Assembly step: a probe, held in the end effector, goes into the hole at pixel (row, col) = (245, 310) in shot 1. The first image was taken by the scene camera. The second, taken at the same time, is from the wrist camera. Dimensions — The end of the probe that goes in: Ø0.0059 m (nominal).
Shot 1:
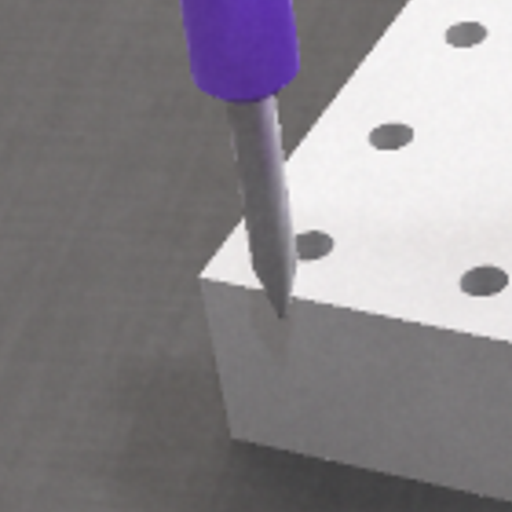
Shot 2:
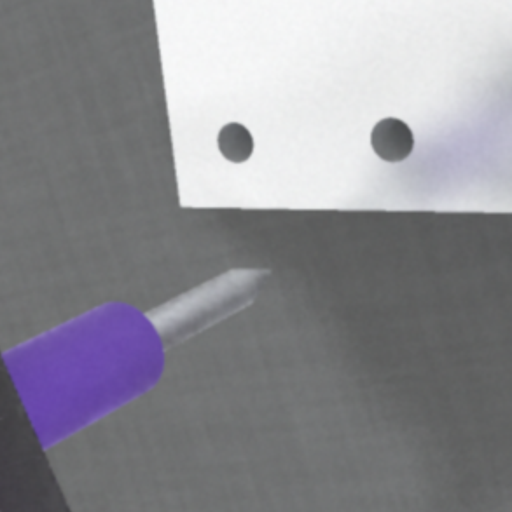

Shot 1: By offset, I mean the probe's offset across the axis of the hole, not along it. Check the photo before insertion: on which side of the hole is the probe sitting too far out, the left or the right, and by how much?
The left, 5.1 mm
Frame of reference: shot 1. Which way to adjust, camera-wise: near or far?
Far.
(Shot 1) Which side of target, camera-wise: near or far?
Near.
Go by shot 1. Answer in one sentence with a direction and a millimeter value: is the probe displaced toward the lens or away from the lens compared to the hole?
It is displaced 19.3 mm toward the lens.
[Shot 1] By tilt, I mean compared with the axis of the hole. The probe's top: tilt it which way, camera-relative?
Toward the camera.
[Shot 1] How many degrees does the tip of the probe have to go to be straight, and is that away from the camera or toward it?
1.5°, away from the camera
